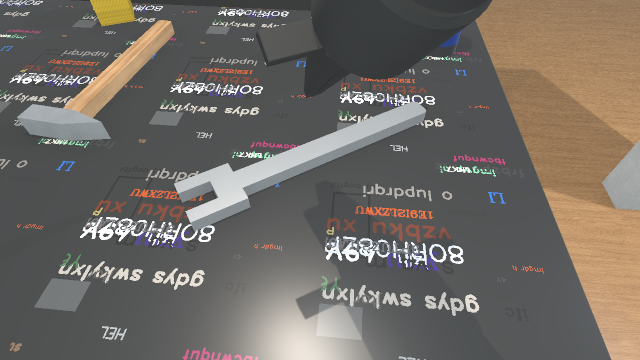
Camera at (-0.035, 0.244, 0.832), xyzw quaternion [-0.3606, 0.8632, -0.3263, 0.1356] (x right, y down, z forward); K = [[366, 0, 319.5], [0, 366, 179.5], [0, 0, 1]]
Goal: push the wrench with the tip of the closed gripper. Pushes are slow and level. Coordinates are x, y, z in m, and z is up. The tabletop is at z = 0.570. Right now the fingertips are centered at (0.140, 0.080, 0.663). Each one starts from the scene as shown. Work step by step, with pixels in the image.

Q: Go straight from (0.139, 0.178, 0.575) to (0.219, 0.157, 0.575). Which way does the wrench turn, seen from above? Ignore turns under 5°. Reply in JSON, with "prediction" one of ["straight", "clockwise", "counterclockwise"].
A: Center of mass: (305, 157)
Path: (229, 230) to (198, 168)
Looking along the push, its line passes 0.095 m left of the center of mass.
Pushing on the left turns it clockwise.
Answer: {"prediction": "clockwise"}

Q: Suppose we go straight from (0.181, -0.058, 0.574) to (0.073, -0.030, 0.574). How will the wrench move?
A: Center of mass: (305, 157)
Path: (372, 92) to (436, 148)
Looking along the push, its line passes 0.122 m left of the center of mass.
Pushing on the left turns it clockwise.
Answer: It slides, and turns clockwise by about 25° (seen from above).
